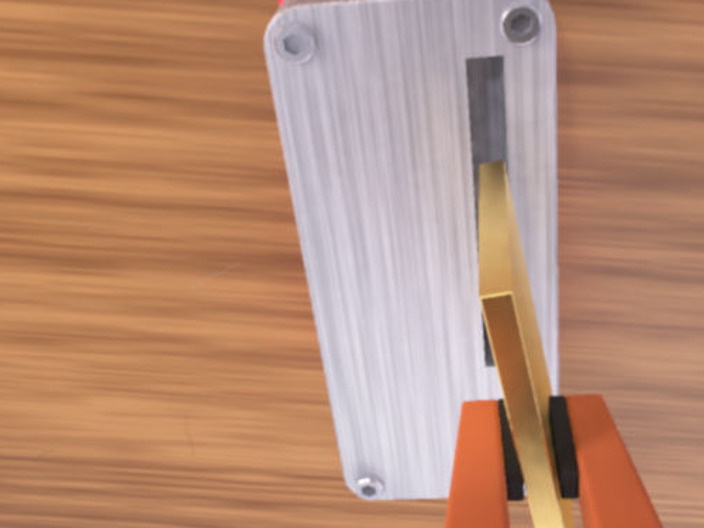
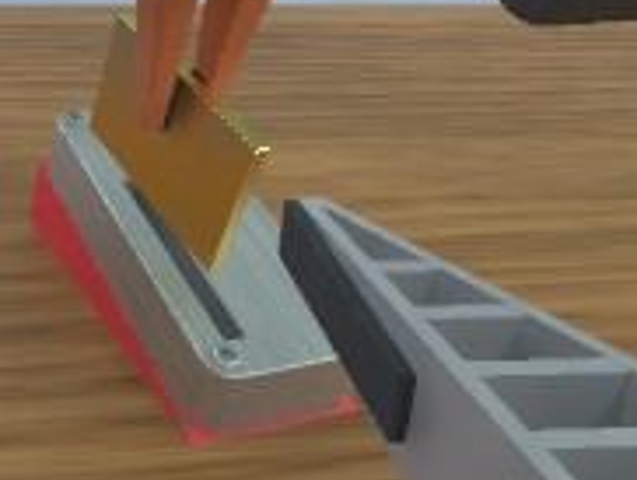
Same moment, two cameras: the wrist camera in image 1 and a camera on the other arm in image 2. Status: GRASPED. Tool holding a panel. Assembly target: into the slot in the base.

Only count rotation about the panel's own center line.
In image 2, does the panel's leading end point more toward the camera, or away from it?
Away

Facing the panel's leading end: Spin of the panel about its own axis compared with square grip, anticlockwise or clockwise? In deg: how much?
Clockwise, 8°

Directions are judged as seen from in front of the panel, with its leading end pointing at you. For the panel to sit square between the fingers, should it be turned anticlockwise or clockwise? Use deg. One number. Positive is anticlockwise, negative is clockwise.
8

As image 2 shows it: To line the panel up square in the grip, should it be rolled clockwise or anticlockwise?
Clockwise

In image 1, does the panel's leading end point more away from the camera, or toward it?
Away

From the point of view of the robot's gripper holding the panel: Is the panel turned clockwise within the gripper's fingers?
No
